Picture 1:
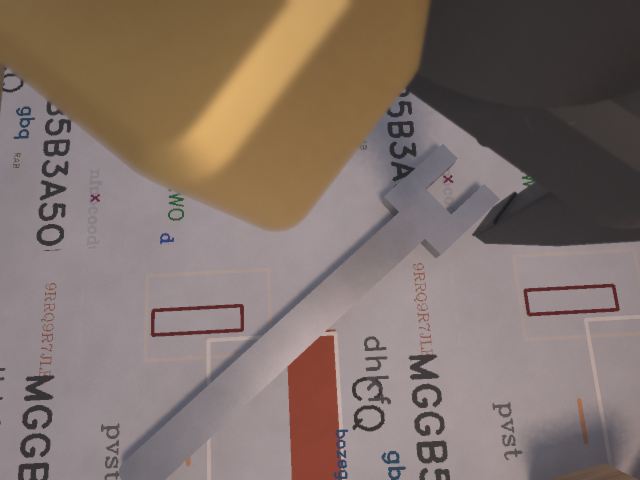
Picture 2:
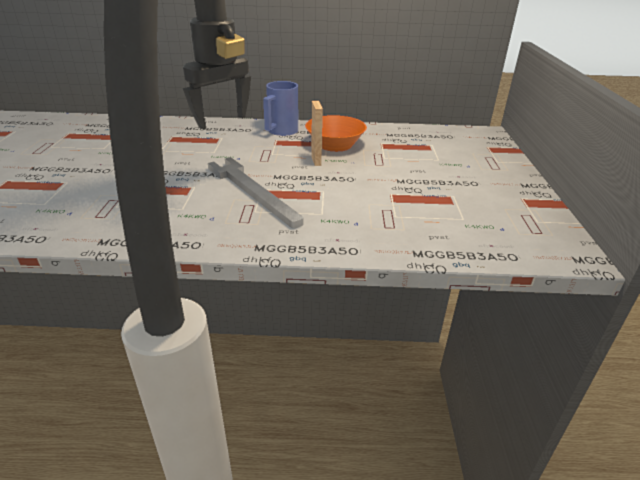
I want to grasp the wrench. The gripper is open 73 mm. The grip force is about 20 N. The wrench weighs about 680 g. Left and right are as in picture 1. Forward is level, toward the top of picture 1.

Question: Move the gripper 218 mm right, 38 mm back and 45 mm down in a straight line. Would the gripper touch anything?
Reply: Yes
